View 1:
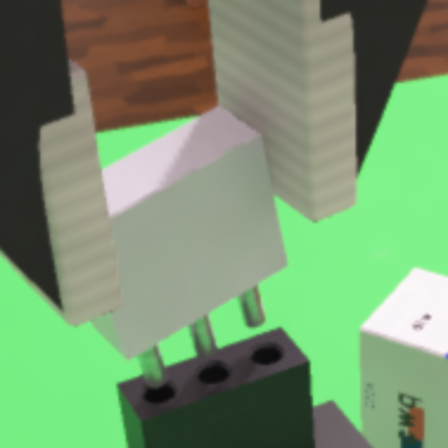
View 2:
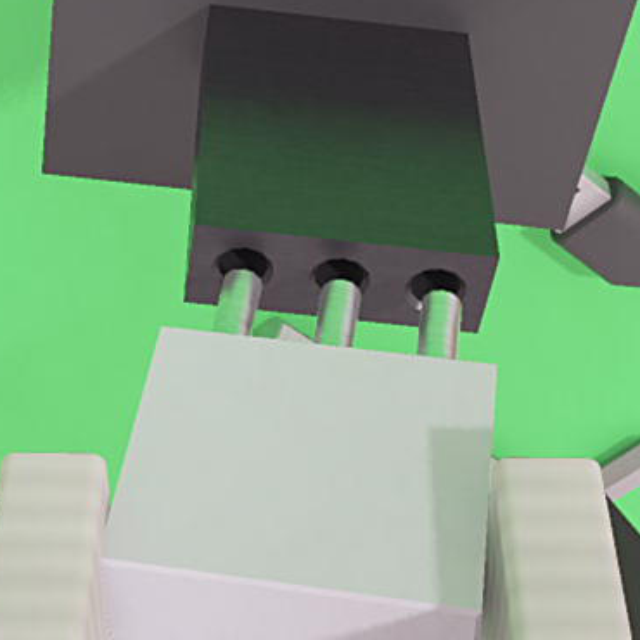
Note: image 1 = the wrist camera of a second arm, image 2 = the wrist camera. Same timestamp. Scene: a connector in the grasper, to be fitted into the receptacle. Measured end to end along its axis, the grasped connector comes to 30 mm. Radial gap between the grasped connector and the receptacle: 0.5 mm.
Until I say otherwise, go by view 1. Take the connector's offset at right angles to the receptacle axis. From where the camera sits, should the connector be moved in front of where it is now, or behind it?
in front
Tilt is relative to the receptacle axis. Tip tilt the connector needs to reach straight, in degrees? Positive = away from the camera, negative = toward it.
-5°
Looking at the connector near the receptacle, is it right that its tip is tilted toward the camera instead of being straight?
No
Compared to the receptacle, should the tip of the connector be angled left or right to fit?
Left.
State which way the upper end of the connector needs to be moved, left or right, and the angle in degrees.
Right, 7 degrees
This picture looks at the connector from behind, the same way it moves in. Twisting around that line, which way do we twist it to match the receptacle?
Clockwise.
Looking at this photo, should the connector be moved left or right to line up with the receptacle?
It should be moved right.
